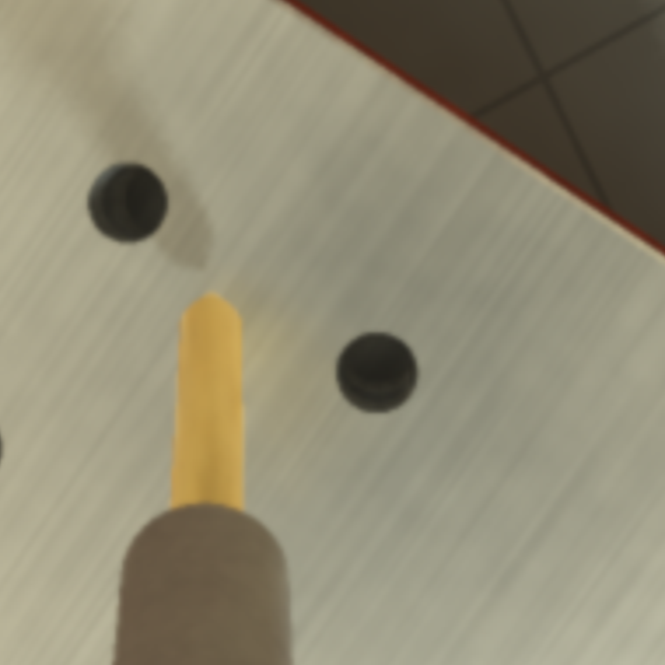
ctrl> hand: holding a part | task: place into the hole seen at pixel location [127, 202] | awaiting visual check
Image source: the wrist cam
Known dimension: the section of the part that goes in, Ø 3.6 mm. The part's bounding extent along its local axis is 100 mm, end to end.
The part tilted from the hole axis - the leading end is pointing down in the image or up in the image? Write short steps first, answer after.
Leading end at (211, 295)
30 mm back along its center line: (206, 498)
If it were straight, that would be at (168, 324)
The difference has a component of 175.4 px down in the image
At about 20.11 px/mm, that's 175.4 / 20.11 = 8.7 mm
Its rear end leans asin(8.7 / 30) = 17° that way, so its leading end points up in the image
So: up

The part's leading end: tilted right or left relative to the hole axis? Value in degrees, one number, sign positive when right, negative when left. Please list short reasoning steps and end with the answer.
Leading end at (211, 295)
30 mm back along its center line: (206, 498)
If it were straight, that would be at (168, 324)
The difference has a component of 37.1 px right
At about 20.13 px/mm, that's 37.1 / 20.13 = 1.8 mm
Its rear end leans asin(1.8 / 30) = 3° that way, so its leading end points left
So: -3

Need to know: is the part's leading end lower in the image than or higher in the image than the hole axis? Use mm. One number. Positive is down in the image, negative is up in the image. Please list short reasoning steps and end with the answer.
Leading end at (211, 295), hole at (127, 202)
Gap along the axis ≈ 2.5 mm
Pushed straight in, it lands at (214, 293)
Its miss has a component of 90.5 px down in the image
Scale that way ≈ 16.17 px/mm
Offset = 90.5 / 16.17 = 5.6 mm
So: +5.6
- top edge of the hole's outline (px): (127, 162)
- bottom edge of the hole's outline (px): (127, 243)
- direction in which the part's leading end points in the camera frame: [0.06, -0.34, 0.94]
